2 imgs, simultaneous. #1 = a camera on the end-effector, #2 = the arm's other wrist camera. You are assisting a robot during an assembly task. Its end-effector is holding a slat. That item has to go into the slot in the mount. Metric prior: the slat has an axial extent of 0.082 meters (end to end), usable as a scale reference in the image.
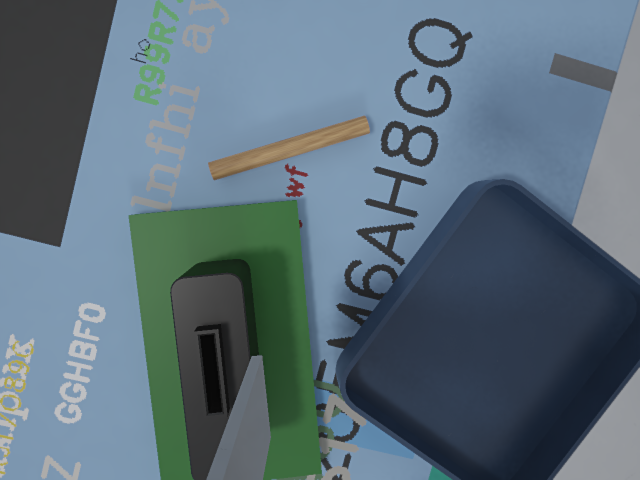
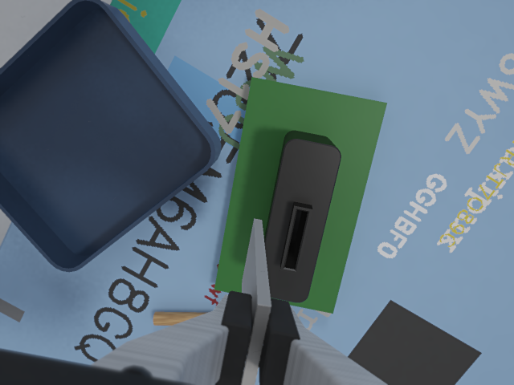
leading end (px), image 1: (261, 396)
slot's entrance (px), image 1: (210, 374)
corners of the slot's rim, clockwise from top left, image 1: (199, 336), (213, 334), (222, 412), (208, 414)
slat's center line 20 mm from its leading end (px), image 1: (254, 425)
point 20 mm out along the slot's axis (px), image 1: (203, 394)
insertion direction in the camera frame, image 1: [-0.07, -0.09, 0.99]
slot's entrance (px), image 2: (296, 240)
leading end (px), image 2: (251, 250)
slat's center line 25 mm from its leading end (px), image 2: (252, 272)
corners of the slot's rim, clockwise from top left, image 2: (297, 210), (307, 212), (294, 270), (284, 268)
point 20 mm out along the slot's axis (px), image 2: (297, 255)
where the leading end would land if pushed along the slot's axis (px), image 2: (255, 231)
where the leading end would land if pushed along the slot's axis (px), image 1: (264, 370)
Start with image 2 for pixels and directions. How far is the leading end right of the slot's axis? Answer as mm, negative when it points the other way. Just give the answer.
-20.7
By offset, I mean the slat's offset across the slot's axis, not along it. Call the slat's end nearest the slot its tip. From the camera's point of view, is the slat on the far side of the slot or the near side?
The near side
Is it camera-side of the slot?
Yes.
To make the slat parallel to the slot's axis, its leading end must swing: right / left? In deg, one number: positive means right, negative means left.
5
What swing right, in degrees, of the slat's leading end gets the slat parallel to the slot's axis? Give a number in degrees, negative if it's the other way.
5
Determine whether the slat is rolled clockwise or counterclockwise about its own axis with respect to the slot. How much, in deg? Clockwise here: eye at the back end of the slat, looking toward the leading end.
0°
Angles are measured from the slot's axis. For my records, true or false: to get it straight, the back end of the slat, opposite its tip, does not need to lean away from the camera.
False
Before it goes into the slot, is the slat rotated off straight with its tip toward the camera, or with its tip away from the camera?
It's rotated with its tip away from the camera.
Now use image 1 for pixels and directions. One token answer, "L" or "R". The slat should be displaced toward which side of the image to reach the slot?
L
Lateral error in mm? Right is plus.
20.0 mm
